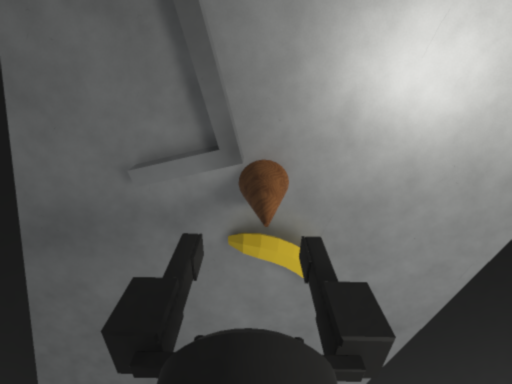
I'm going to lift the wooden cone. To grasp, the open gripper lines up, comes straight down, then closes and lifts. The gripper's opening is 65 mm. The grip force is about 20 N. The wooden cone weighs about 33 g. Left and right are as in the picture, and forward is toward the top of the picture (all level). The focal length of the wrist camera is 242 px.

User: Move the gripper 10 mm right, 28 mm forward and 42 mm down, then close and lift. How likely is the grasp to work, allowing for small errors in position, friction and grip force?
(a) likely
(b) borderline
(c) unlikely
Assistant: c
